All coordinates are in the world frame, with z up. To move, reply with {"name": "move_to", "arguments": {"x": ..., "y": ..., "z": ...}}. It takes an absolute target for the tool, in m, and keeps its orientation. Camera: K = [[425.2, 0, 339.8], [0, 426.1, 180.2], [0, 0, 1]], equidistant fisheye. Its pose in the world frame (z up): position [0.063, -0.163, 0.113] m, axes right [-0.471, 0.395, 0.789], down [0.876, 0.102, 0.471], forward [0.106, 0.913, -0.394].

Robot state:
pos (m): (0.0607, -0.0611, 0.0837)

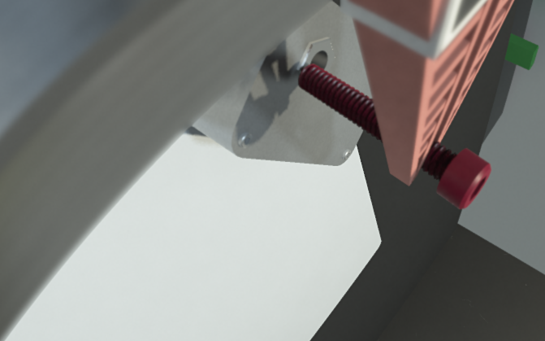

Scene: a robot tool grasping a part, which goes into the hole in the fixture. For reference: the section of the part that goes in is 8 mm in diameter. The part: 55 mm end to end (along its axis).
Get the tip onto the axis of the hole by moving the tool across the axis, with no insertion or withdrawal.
{"name": "move_to", "arguments": {"x": 0.0556, "y": -0.0562, "z": 0.0837}}
